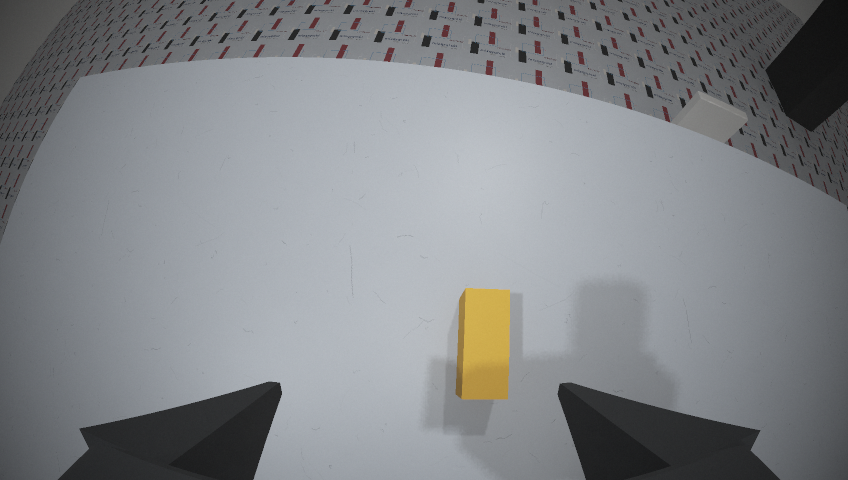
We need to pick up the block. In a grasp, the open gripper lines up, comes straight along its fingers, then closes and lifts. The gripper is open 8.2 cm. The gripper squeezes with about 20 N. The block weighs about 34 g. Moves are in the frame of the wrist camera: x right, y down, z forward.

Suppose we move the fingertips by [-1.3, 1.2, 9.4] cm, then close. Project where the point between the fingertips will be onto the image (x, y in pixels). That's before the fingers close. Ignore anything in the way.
[397, 343]

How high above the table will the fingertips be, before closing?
0.9 cm

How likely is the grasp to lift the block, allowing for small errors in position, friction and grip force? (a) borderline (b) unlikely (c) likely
b

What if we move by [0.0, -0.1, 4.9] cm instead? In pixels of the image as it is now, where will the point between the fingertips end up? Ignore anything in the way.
[421, 345]

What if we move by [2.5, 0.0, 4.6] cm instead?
[483, 347]

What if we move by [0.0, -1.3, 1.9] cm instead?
[420, 334]

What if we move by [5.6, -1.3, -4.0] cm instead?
[690, 388]

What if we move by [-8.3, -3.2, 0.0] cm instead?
[163, 276]

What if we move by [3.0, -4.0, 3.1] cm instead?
[505, 250]

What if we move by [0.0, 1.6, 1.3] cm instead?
[420, 422]
